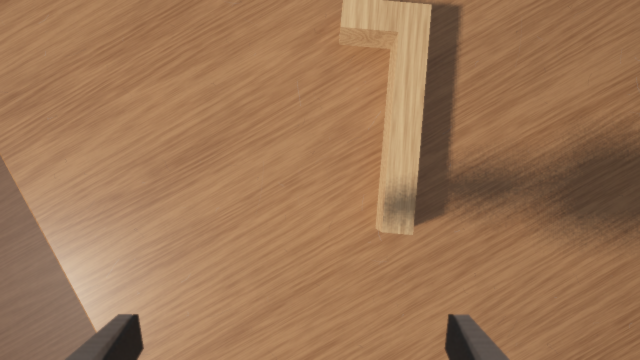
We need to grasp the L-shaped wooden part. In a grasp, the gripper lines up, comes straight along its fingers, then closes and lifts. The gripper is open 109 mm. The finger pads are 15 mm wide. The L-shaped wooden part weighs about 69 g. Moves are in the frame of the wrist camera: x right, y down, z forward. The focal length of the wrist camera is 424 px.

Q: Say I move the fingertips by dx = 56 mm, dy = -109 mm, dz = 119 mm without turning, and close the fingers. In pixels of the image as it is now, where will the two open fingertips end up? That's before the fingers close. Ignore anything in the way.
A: [308, 94] and [478, 94]

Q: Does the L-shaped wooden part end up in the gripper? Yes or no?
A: Yes

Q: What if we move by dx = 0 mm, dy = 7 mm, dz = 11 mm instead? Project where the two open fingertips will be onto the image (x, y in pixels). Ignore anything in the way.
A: [153, 338] and [437, 338]

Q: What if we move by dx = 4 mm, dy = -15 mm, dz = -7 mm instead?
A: [144, 294] and [464, 294]

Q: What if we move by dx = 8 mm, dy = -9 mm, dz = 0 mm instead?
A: [164, 306] and [468, 307]

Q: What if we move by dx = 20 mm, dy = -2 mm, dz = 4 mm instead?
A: [199, 321] and [496, 321]

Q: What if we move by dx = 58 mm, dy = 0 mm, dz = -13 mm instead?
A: [300, 344] and [633, 344]
